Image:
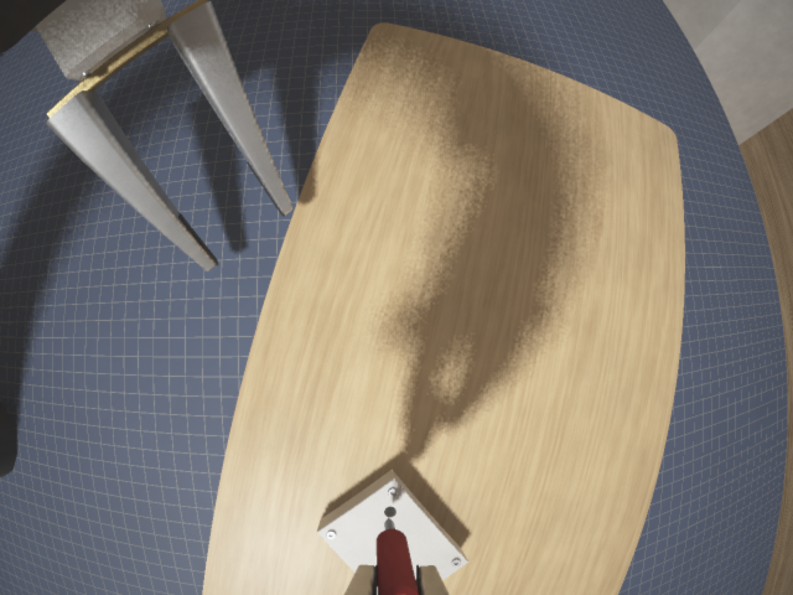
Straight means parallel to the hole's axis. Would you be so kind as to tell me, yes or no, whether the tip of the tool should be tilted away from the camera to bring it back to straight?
Yes
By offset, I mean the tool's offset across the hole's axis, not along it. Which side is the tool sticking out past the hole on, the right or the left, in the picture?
left
